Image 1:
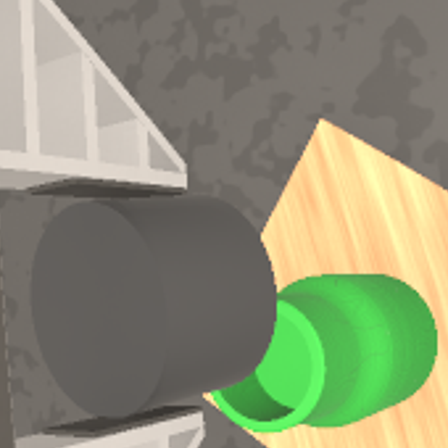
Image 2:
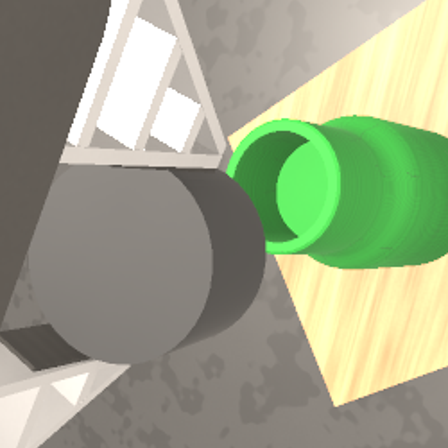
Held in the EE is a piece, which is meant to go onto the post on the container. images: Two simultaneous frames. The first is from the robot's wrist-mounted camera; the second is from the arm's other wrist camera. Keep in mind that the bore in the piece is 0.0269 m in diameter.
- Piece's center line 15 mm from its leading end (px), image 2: [138, 256]
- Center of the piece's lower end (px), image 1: [202, 292]
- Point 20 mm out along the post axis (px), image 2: [212, 181]
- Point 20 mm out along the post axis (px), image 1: [202, 378]
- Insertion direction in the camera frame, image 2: [0.66, -0.05, 0.75]
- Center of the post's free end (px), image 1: [260, 365]
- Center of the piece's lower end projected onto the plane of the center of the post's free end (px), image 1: [259, 289]
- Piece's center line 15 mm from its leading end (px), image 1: [132, 304]
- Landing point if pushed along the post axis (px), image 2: [243, 249]

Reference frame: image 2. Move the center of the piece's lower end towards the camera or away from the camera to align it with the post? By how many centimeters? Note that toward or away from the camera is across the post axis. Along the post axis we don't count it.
0.7 cm towards

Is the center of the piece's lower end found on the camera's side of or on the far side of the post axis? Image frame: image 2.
Far side
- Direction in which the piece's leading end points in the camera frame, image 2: [0.47, -0.10, 0.88]
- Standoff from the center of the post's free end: 1.9 cm

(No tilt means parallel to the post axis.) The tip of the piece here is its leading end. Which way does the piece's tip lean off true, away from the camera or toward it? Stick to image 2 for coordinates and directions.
Away

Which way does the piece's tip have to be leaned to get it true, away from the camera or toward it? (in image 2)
Toward
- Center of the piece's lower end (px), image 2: [180, 251]
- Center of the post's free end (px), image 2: [277, 187]

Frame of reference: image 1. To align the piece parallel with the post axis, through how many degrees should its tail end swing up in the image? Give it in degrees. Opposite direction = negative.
3

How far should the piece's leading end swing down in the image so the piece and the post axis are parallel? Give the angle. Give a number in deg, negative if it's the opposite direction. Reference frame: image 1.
3
